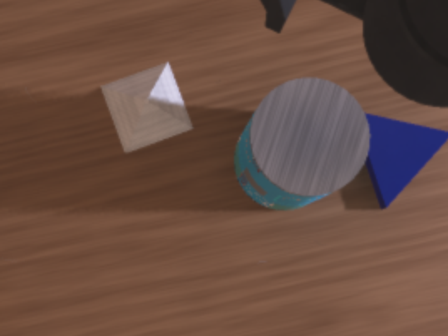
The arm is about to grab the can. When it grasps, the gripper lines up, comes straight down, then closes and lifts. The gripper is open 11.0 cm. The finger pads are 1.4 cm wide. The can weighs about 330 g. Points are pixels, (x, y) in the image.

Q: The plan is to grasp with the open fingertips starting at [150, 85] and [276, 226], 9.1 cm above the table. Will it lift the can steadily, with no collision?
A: No
